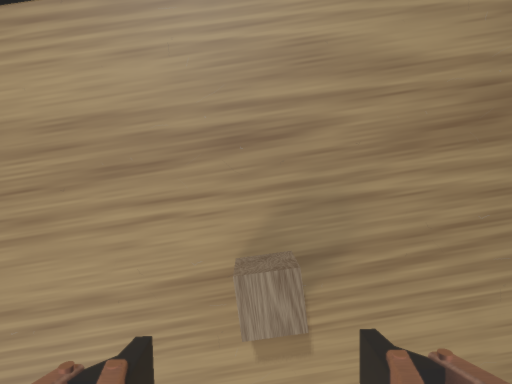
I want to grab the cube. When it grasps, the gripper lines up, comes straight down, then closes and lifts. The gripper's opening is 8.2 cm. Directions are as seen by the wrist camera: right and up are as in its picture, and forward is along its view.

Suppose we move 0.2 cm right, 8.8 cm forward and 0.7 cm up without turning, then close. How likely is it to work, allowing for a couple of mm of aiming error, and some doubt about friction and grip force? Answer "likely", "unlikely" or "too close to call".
likely

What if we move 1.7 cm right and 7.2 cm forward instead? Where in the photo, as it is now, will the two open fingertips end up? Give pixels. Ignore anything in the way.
[217, 301] and [349, 297]

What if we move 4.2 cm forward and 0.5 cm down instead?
[179, 329] and [333, 324]
